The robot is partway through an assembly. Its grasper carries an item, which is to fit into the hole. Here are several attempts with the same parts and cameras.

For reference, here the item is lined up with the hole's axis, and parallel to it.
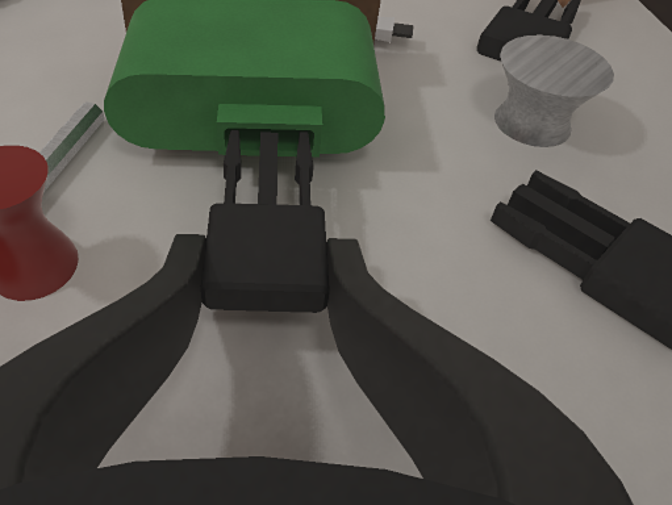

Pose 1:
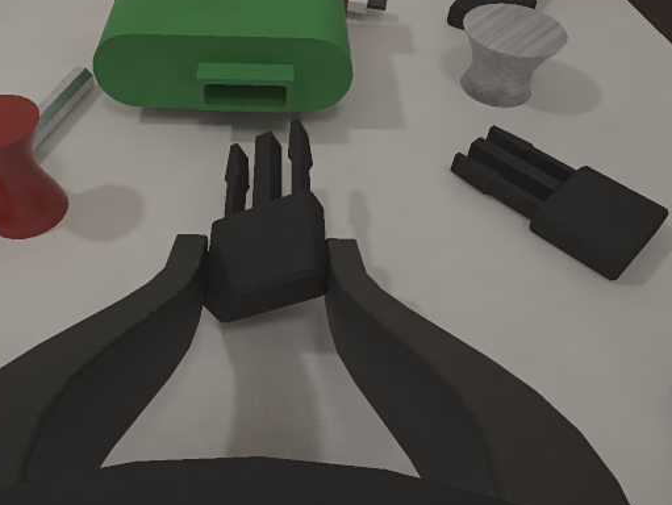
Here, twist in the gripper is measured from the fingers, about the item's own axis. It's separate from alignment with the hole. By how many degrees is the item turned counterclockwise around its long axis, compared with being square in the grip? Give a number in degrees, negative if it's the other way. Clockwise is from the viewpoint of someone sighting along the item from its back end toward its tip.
29.1
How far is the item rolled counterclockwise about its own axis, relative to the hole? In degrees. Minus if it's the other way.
29.1
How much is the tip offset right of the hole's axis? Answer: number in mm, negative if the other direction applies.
7.1
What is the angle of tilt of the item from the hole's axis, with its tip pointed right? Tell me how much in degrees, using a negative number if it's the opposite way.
0.1

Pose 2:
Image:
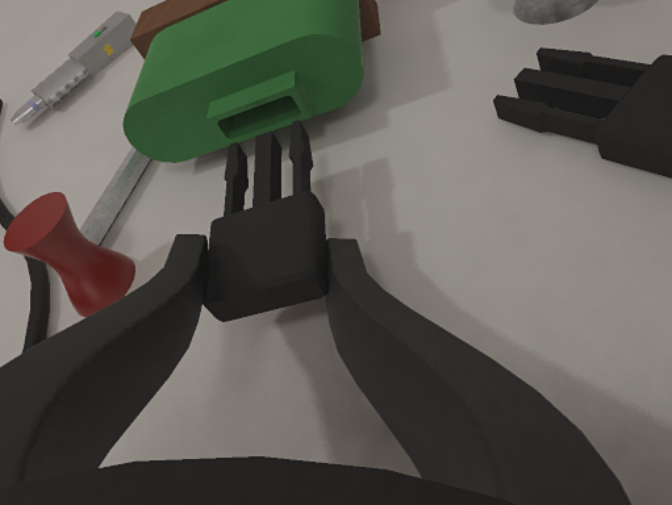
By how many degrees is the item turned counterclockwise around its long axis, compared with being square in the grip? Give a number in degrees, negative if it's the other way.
26.4
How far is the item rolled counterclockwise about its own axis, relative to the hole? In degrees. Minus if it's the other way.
-1.5
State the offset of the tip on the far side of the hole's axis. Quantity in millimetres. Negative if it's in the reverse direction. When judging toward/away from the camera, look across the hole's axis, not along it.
-2.4
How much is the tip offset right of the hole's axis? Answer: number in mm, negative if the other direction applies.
3.5
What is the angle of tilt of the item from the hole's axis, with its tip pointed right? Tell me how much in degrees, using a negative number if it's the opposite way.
-2.8

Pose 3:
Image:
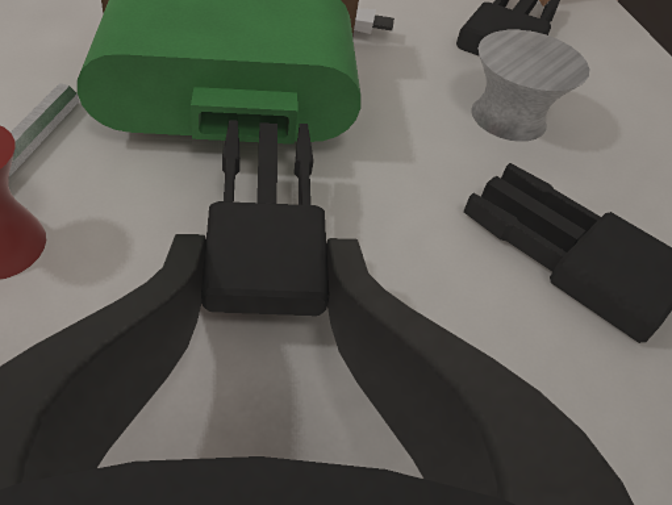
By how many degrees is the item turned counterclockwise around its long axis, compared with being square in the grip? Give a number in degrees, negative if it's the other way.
-1.8
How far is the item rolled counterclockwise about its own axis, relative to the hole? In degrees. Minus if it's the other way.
0.2
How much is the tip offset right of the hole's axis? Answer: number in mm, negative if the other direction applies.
6.3
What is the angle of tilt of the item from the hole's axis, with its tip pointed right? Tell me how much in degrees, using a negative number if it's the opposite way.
-0.7
